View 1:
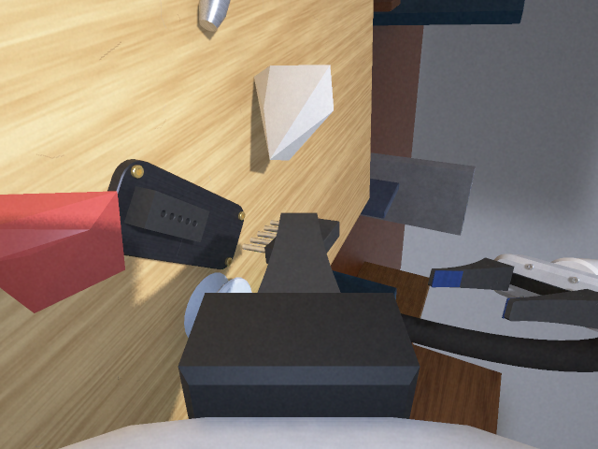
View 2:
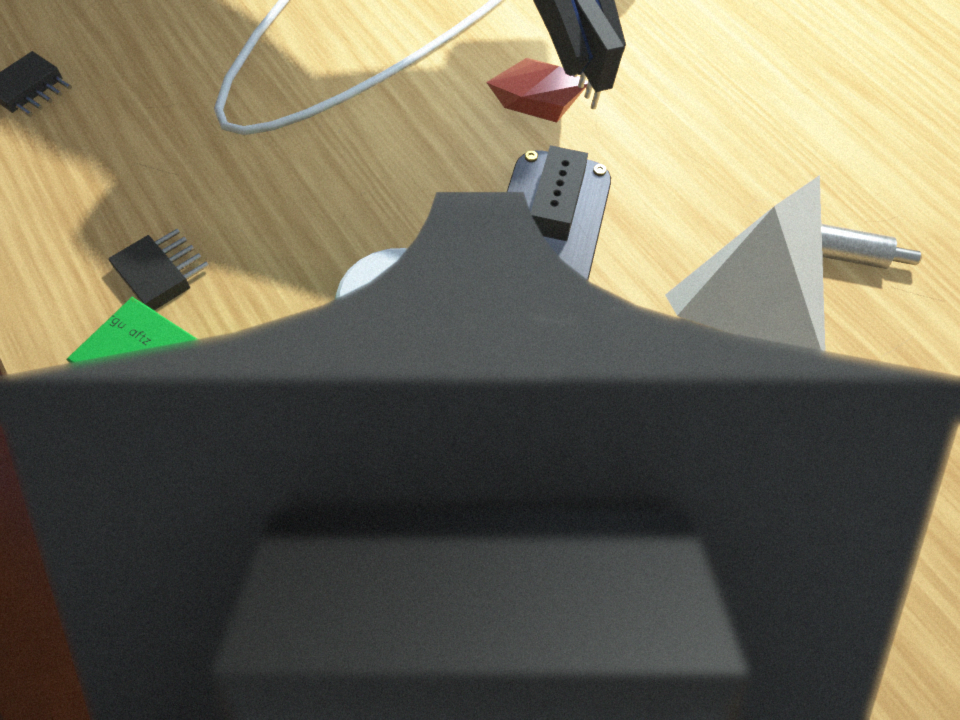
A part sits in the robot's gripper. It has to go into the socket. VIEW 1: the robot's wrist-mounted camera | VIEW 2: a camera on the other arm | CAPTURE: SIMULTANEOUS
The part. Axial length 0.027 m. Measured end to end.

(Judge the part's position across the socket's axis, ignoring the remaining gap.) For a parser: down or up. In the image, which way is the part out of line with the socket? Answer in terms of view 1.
up
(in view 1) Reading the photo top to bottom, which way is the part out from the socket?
Toward the top
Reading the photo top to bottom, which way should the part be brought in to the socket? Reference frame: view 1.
Toward the bottom
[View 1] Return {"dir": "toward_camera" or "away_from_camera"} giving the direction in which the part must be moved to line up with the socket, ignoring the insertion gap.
{"dir": "away_from_camera"}
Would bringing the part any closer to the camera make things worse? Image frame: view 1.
Yes
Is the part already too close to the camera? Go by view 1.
Yes
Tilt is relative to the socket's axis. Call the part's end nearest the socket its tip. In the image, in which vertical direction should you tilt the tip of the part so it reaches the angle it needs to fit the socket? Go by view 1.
Up
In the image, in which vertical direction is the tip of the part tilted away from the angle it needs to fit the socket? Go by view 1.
Down
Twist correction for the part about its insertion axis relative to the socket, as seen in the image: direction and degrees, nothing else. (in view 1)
clockwise 36°
